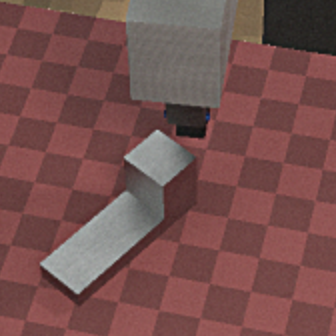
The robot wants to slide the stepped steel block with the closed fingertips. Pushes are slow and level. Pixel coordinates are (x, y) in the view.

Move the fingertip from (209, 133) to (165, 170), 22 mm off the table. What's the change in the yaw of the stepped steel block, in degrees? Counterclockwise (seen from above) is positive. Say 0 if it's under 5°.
0
